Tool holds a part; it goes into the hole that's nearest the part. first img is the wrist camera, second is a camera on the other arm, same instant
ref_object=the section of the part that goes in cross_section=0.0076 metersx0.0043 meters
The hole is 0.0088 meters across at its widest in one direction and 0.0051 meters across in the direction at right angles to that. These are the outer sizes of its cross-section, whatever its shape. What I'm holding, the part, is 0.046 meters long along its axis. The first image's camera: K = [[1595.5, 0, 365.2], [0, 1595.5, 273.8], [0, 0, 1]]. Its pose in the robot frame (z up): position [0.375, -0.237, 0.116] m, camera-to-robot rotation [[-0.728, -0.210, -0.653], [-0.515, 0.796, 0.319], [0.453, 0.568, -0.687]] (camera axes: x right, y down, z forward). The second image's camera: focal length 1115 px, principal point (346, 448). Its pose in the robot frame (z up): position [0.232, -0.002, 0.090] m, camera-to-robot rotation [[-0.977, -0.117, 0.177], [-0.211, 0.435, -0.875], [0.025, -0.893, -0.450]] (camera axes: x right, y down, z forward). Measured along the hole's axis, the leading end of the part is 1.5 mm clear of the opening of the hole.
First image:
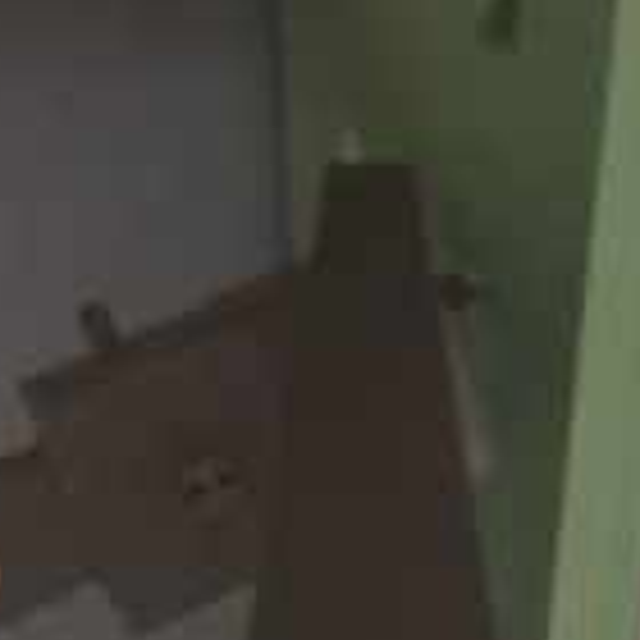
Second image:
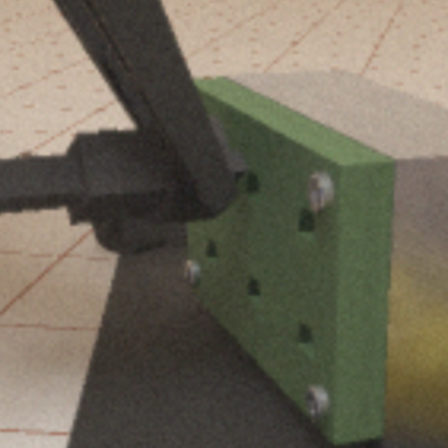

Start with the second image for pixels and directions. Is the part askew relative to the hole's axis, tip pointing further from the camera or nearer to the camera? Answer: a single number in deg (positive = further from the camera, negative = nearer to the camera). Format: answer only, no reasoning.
6

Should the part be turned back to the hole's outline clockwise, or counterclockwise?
clockwise

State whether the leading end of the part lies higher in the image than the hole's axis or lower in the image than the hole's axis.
Higher

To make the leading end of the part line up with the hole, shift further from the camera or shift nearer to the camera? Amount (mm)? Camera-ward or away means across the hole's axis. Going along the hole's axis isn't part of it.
2.2 mm nearer

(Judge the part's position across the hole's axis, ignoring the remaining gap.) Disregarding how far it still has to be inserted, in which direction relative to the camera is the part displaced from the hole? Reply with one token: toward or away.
away
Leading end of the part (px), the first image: (485, 321)
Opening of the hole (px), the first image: (479, 320)
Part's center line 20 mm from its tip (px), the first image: (231, 436)
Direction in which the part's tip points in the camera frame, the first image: [0.88, -0.38, 0.28]
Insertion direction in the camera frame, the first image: [0.89, -0.29, 0.35]
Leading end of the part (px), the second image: (239, 166)
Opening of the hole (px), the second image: (253, 186)
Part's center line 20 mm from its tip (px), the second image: (137, 175)
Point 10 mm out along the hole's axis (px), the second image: (201, 190)
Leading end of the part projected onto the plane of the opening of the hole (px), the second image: (247, 165)
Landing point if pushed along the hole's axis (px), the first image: (503, 314)
